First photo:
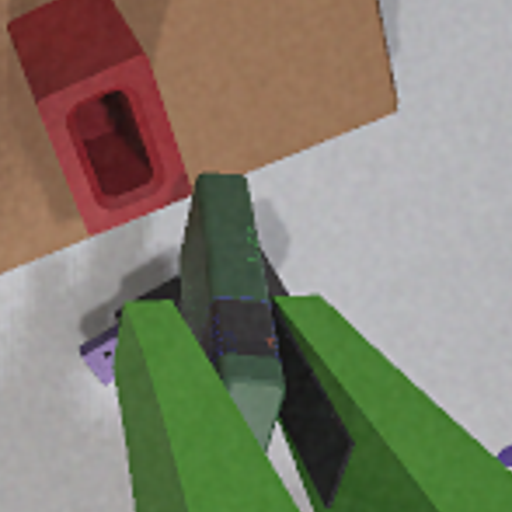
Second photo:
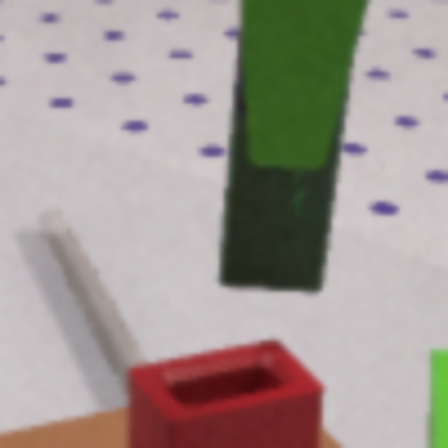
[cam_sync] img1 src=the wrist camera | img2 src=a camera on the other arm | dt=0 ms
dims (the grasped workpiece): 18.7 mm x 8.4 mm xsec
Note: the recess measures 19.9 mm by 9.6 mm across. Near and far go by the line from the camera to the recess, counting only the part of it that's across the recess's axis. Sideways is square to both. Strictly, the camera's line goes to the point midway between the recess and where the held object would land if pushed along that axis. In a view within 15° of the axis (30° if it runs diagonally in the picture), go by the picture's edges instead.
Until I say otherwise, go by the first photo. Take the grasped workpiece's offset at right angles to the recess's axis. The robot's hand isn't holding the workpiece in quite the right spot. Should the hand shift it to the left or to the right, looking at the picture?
It should shift it to the left.

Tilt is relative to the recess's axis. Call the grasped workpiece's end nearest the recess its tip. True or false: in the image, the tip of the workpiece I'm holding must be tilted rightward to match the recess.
False

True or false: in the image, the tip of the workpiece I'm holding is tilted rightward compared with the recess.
True

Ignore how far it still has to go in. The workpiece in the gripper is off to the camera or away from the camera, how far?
Away from the camera, 14.2 mm.

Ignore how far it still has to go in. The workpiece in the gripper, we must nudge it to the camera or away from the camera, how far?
To the camera, 14.2 mm.

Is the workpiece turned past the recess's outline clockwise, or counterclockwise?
clockwise
